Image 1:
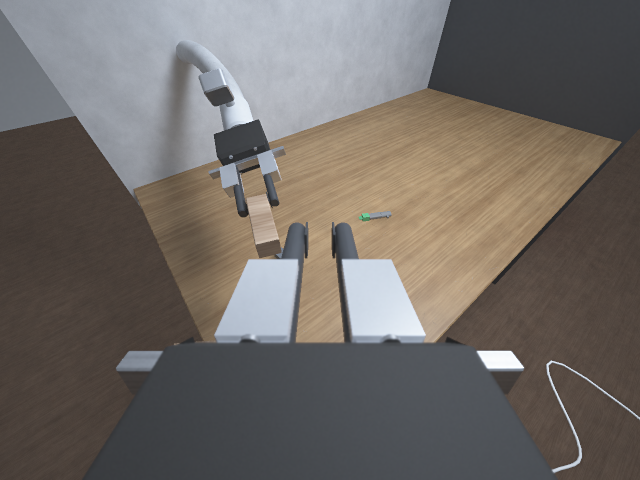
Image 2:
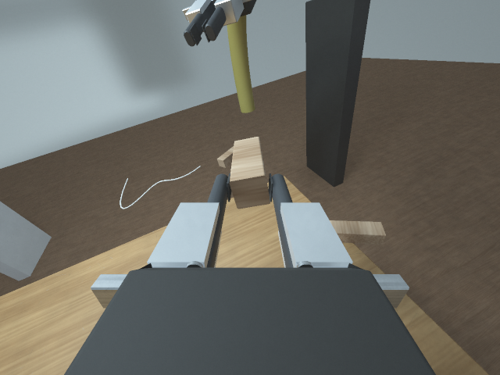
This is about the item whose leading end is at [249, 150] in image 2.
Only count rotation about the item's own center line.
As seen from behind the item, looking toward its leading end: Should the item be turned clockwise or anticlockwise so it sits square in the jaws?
clockwise

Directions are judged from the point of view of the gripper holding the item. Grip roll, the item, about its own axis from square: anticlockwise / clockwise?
anticlockwise

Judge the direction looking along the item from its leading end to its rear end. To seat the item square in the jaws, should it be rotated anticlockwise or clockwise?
anticlockwise
